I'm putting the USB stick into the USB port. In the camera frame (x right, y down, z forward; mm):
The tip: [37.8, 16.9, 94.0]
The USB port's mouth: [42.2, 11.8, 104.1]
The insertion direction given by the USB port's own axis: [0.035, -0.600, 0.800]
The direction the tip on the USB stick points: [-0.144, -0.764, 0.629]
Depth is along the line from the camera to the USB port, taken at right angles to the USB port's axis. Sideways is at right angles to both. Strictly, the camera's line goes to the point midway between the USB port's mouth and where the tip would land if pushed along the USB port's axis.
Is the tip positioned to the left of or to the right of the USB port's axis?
left

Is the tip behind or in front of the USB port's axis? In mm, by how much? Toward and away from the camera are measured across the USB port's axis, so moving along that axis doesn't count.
3.6 mm in front

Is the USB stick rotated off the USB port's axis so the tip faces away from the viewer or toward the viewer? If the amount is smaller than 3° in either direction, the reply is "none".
toward

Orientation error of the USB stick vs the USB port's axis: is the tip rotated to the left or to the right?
left
